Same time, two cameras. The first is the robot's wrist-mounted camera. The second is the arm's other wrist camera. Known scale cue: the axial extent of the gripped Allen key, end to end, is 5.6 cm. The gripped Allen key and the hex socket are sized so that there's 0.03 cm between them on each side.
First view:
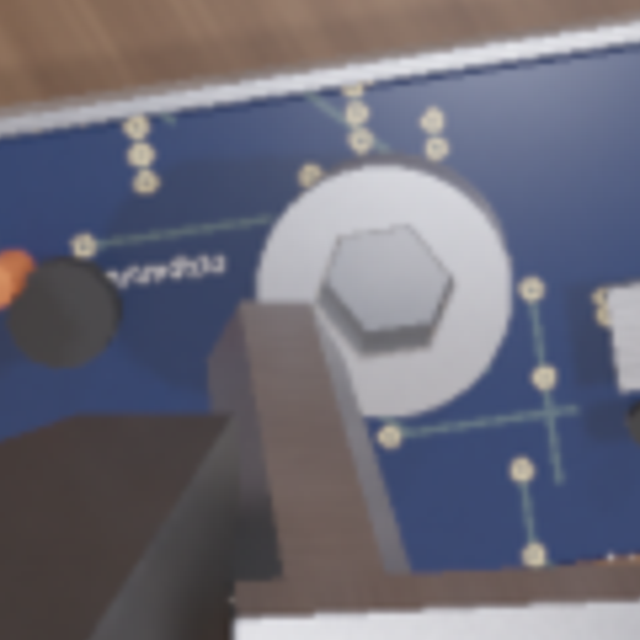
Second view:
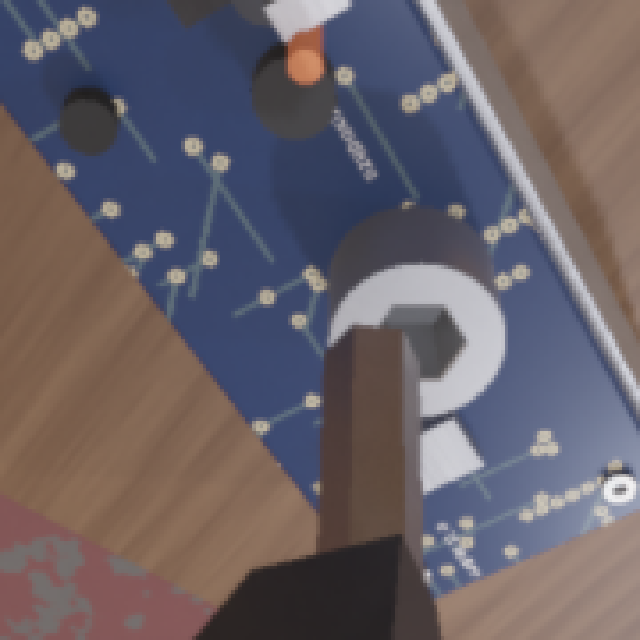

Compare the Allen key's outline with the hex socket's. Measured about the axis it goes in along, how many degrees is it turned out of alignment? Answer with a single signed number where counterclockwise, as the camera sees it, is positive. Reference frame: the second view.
-8 degrees
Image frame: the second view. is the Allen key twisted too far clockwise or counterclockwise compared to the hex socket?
clockwise
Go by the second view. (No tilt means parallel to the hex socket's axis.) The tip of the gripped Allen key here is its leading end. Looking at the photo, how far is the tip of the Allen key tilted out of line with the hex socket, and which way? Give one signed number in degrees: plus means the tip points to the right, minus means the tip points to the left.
3°
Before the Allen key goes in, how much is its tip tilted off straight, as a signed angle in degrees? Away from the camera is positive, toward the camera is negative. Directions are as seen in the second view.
-10°
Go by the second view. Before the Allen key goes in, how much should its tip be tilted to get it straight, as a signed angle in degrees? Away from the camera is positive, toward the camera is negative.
+10°
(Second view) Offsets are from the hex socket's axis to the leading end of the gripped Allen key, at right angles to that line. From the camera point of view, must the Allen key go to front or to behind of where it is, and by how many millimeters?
To behind, 5.6 mm
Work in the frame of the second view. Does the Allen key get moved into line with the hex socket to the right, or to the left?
right
